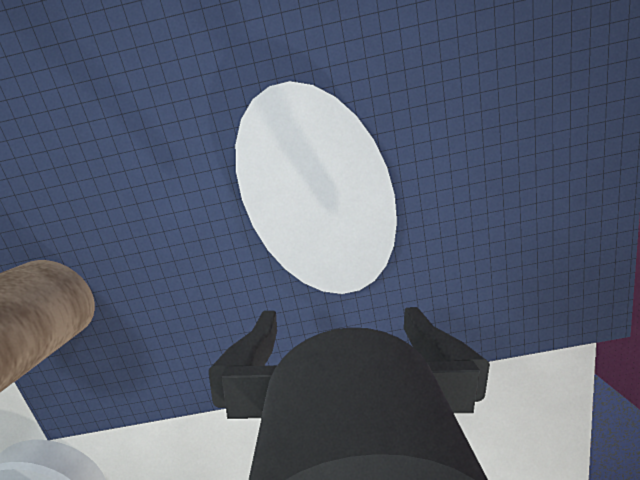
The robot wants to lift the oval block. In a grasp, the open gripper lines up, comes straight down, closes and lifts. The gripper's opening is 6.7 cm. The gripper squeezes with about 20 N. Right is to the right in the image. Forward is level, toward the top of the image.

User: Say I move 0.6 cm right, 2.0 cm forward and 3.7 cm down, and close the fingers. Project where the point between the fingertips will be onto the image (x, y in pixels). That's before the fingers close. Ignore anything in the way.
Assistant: [346, 260]

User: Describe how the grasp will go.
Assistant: A finger hits the oval block on the way in.
